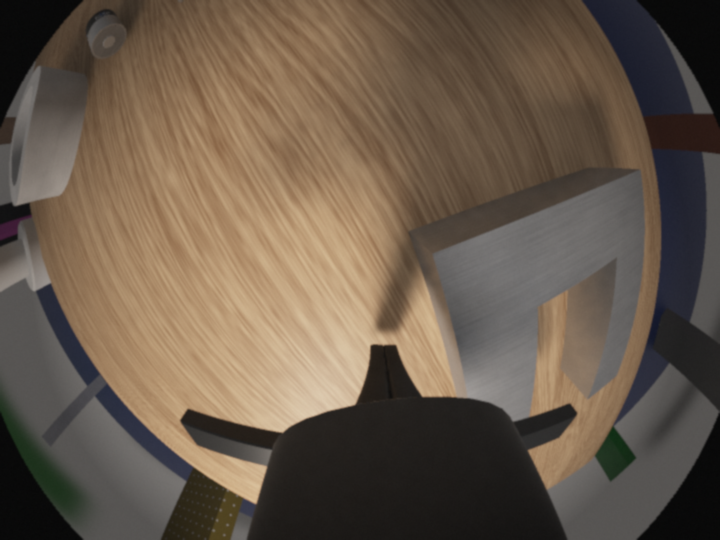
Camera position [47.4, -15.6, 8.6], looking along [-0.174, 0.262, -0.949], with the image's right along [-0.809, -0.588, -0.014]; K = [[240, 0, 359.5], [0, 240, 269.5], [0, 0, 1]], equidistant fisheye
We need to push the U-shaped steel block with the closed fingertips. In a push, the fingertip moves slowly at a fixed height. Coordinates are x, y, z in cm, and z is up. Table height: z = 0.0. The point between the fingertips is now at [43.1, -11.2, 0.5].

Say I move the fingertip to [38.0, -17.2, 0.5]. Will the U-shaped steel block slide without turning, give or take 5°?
Yes

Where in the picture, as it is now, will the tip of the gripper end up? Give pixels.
[543, 301]

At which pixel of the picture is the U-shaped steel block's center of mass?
[556, 313]

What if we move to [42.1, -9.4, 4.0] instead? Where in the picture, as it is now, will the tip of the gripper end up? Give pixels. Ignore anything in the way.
[379, 446]
